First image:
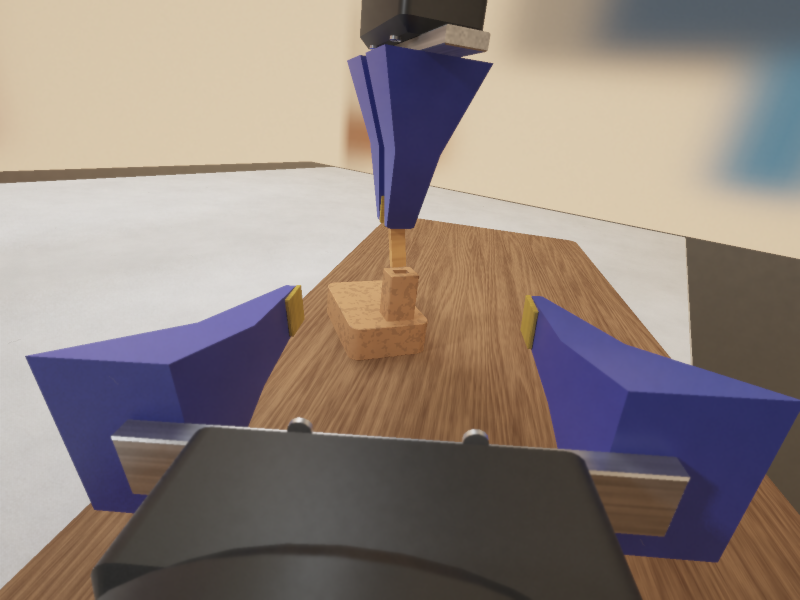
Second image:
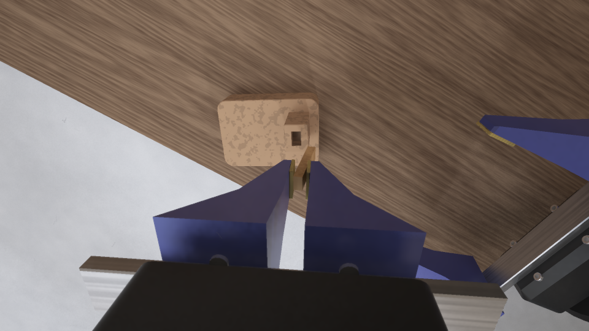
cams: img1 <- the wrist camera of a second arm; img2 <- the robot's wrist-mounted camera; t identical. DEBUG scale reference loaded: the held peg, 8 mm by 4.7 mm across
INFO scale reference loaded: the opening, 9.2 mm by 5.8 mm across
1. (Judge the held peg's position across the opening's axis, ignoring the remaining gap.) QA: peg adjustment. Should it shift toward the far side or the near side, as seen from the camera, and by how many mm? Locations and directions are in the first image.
Far side, 11.1 mm
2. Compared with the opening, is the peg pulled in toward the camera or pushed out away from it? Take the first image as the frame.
Pulled in
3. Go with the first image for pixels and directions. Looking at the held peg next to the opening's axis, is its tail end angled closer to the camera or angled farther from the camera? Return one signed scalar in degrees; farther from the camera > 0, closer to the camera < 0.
7
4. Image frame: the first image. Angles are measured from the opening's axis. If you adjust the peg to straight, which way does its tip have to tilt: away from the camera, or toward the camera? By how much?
Away from the camera, 7 degrees
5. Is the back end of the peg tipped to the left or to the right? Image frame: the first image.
left
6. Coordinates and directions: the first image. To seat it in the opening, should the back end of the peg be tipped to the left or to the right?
right
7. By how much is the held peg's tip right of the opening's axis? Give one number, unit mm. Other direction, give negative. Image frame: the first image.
-2.1
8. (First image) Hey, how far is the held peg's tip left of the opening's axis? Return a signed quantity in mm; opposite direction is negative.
2.1
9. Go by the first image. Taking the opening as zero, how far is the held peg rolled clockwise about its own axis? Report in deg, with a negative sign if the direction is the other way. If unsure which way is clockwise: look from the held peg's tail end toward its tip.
3
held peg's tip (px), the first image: (398, 266)
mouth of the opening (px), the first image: (401, 271)
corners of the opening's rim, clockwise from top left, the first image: (392, 270), (406, 269), (410, 273), (395, 273)
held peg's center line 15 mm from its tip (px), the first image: (397, 239)
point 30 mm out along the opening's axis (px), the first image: (406, 221)
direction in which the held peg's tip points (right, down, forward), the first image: [0.04, 0.96, 0.28]
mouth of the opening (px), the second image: (296, 138)
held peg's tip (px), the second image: (311, 152)
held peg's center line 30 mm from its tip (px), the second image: (299, 179)
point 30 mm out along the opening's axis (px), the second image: (291, 158)
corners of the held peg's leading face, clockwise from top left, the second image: (307, 146), (315, 147), (315, 159), (307, 158)
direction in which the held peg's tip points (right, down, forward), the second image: [0.25, -0.49, 0.84]
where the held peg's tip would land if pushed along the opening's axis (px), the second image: (311, 148)
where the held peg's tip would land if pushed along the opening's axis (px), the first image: (396, 277)
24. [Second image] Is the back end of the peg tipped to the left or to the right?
left
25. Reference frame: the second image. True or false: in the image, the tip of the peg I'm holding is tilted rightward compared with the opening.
True
